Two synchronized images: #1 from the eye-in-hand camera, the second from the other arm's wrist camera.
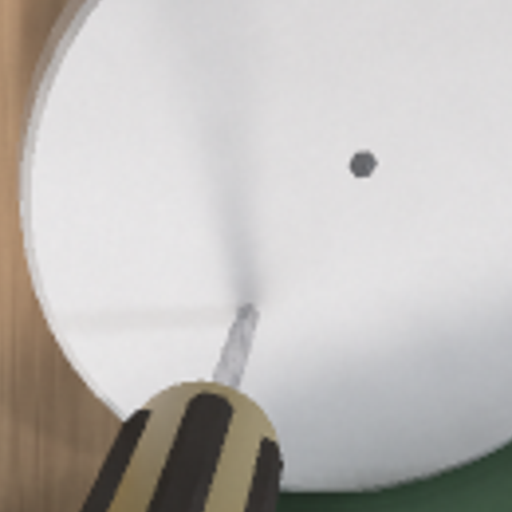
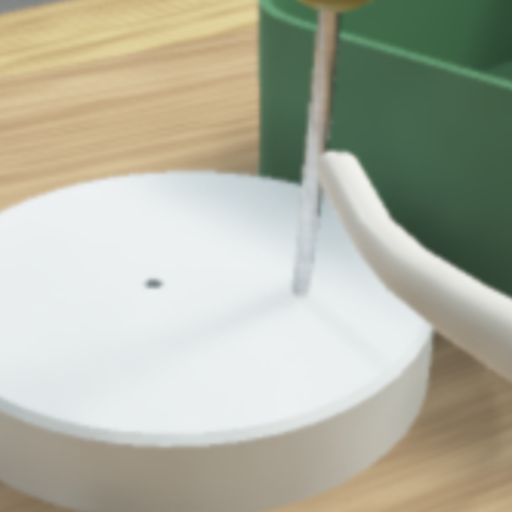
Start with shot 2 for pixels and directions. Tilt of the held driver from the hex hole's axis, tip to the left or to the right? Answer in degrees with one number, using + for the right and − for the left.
-3

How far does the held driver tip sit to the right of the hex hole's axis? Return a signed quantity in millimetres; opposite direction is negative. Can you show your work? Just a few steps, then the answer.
Tip at (300, 290), hex hole at (152, 283)
Gap along the axis ≈ 0.5 mm
Pushed straight in, it lands at (300, 293)
Its miss has a component of 147.8 px to the right
Scale that way ≈ 5.65 px/mm
Offset = 147.8 / 5.65 = 26.2 mm
Answer: 26.2

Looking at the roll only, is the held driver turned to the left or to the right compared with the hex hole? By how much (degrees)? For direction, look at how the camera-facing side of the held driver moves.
Unclear from this view: somewhere between 21 degrees left and 17 degrees right. I'd look again from closer, or from another side.

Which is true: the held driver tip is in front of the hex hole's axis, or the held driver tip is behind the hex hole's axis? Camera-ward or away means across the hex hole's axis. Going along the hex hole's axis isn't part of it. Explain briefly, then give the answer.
Shot 2: tip at (300, 290), hex hole at (152, 283)
Shot 1: tip at (247, 315), hex hole at (363, 164)
Let g be the gap along the axis, d the offset away from shot 2's camera, and s the offset to the right in shot 2
s ≈ 26.2 mm
In shot 2 it looks -2.3 mm out along the axis: 0.86 g + 0.51 d - 0.03 s = -2.3
In shot 1 it looks 5.5 mm out along the axis: 0.31 g + 0.89 d + 0.33 s = 5.5
Solving: g = 0.4 mm, d = -3.7 mm
Answer: In front

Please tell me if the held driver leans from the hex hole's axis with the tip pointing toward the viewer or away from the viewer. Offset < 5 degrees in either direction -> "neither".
Away

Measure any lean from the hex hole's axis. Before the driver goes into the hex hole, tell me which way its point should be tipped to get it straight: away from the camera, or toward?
Toward
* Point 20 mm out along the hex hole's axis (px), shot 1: (395, 199)
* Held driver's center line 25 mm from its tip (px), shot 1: (232, 362)
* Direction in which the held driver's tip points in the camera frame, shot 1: [0.26, -0.29, 0.92]
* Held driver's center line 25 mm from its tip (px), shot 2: (313, 179)
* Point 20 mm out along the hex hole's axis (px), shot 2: (150, 182)
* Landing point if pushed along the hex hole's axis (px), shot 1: (247, 314)

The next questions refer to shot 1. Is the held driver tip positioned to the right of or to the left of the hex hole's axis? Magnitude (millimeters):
14.5 mm left
